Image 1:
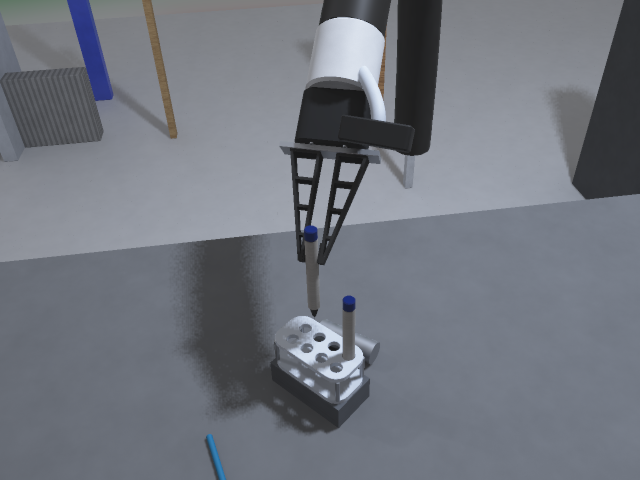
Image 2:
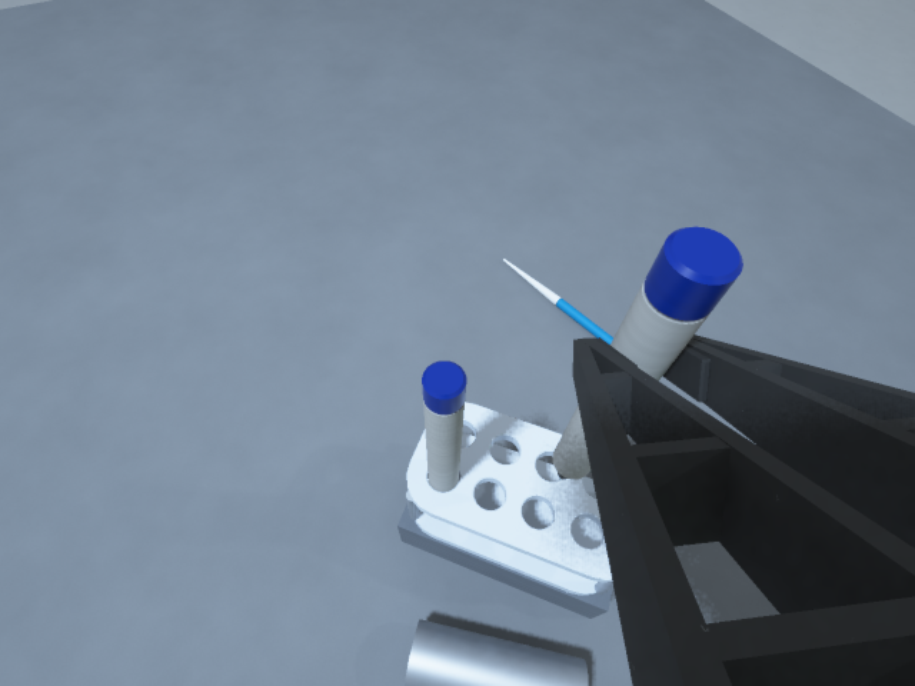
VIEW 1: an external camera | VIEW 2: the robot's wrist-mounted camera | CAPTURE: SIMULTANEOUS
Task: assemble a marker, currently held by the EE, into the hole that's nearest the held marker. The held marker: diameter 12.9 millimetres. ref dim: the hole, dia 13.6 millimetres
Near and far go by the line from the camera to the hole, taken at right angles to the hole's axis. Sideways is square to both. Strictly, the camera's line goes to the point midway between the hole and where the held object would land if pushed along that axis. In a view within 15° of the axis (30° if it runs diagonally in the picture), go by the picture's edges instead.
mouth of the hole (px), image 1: [319, 336]
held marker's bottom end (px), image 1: [314, 318]
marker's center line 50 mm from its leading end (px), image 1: [313, 283]
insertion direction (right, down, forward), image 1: [0.03, 0.79, 0.62]
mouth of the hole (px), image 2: [538, 511]
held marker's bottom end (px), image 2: [560, 478]
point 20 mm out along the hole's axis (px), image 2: [546, 496]
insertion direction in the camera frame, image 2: [-0.03, 0.55, 0.83]
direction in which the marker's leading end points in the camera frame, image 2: [-0.03, 0.54, 0.84]
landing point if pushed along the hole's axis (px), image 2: [545, 503]
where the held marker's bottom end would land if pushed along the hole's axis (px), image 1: [315, 338]

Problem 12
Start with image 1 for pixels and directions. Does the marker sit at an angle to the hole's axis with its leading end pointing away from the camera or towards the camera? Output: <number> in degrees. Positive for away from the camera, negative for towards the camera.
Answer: -1

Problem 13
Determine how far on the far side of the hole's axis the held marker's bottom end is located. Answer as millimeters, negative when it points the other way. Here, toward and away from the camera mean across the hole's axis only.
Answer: -1.8

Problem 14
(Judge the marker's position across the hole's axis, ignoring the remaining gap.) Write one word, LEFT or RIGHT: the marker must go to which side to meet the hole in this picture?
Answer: RIGHT

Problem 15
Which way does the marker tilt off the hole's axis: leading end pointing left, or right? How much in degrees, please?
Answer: 0°
